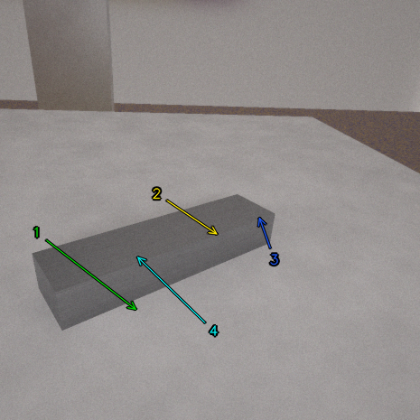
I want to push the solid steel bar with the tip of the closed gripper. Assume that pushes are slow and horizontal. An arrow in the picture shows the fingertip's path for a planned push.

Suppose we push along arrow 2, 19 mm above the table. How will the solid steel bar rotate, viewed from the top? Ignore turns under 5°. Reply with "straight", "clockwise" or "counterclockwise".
clockwise
